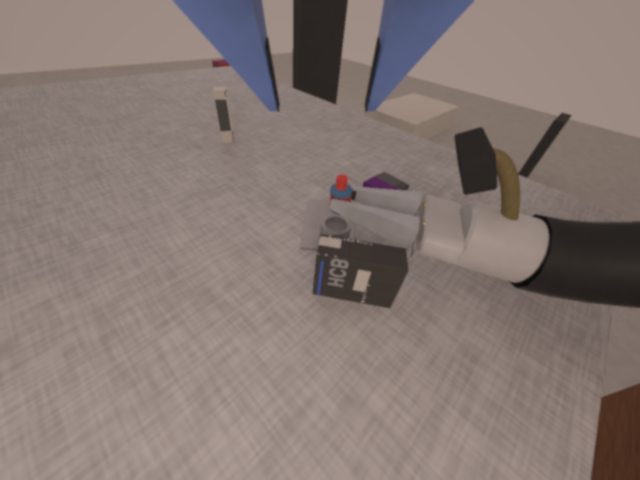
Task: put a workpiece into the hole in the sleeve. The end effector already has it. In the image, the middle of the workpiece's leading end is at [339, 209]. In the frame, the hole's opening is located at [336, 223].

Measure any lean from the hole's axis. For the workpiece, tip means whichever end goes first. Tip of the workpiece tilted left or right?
Right
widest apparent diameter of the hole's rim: 23 px
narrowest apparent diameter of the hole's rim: 14 px
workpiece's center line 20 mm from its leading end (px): [340, 195]
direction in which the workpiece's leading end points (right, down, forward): [0.00, 0.71, 0.70]
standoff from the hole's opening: 20.6 mm
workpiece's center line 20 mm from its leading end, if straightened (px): [342, 194]
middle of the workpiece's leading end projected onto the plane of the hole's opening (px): [337, 223]
